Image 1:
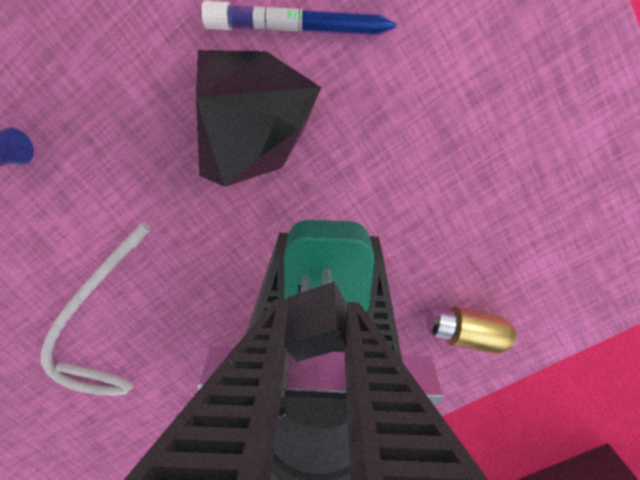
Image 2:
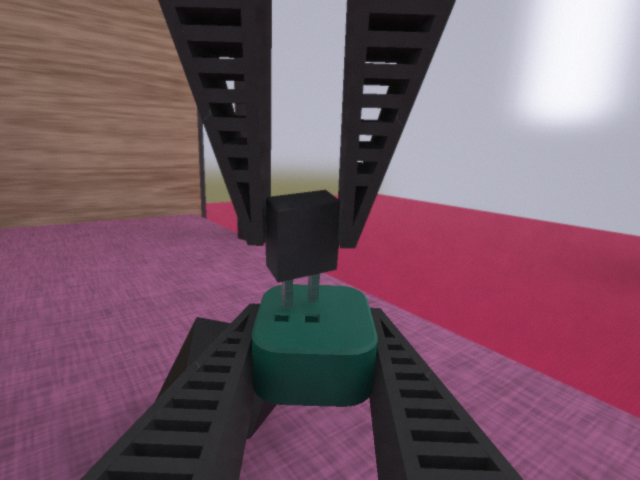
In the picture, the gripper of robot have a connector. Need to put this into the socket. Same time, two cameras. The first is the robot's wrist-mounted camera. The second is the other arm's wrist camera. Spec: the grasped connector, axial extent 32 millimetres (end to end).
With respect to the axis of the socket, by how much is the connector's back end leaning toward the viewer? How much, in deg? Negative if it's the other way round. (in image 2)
+9
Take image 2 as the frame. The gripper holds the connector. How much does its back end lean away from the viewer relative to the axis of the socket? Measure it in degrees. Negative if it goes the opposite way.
-9
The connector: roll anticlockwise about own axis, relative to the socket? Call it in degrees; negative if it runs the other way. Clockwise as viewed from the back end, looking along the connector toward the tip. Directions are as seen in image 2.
+26
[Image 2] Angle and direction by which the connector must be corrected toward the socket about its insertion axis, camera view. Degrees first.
26° clockwise
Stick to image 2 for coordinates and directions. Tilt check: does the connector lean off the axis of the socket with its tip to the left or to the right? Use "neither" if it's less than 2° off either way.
neither
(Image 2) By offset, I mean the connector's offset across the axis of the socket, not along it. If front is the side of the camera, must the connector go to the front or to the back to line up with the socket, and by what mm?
To the front, 7 mm.
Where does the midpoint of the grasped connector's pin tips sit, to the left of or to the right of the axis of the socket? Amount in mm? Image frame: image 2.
1 mm right
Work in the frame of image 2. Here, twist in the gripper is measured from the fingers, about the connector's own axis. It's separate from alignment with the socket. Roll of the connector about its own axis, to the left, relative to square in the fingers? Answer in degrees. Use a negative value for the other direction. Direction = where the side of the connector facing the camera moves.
-26
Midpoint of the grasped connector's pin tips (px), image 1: [316, 274]
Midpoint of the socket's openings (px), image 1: [314, 290]
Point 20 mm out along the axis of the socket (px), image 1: [312, 325]
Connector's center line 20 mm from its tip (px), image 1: [315, 316]
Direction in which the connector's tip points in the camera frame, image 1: [0.01, -0.58, 0.81]
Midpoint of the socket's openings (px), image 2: [296, 317]
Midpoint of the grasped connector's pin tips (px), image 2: [300, 303]
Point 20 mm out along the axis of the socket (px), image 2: [297, 247]
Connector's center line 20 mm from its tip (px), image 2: [302, 241]
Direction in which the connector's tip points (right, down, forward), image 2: [-0.04, 0.88, 0.47]
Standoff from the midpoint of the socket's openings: 1 mm
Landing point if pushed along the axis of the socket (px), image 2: [300, 304]
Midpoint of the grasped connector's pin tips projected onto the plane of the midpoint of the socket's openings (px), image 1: [316, 274]
